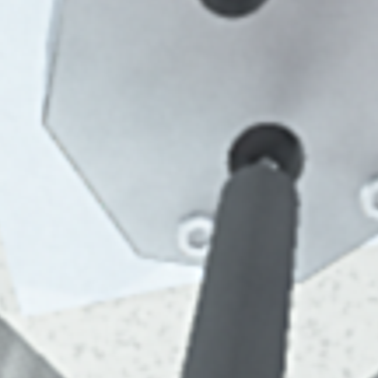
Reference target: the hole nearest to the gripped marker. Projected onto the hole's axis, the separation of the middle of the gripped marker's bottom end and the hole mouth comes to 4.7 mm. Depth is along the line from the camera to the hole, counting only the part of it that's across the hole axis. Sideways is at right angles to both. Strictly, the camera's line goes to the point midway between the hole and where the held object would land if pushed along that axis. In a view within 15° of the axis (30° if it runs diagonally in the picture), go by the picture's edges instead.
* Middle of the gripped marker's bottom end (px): [265, 160]
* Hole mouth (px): [266, 160]
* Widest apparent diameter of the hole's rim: 80 px
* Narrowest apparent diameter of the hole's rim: 75 px
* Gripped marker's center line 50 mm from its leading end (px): [246, 288]
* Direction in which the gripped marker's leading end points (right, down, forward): [0.15, -0.47, 0.87]
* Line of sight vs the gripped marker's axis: 18 deg
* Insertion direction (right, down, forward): [0.00, -0.48, 0.88]
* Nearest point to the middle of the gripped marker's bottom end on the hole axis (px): [269, 170]
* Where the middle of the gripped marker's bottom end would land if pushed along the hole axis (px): [262, 150]
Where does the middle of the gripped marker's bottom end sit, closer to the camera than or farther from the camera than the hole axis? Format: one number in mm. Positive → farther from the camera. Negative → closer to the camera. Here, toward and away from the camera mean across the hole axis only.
-2
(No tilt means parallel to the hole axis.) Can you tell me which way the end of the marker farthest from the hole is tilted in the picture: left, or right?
Left
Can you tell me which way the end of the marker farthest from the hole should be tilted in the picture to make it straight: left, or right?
Right
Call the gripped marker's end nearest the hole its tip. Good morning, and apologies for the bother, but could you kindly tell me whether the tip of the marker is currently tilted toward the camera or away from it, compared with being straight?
Away
